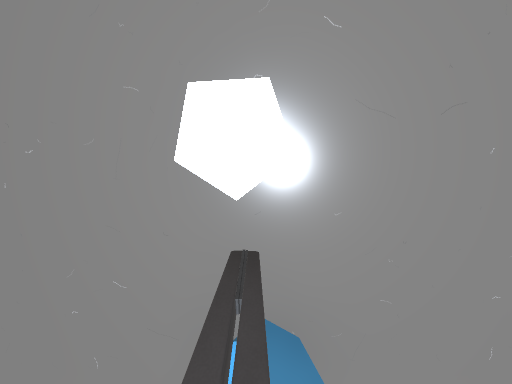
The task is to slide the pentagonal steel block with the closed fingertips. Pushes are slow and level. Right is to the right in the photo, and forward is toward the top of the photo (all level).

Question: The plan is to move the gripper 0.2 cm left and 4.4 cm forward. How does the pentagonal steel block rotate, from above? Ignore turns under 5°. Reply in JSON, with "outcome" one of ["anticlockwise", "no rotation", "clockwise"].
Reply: {"outcome": "no rotation"}

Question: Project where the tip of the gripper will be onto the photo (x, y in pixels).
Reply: (240, 175)

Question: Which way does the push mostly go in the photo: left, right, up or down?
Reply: up
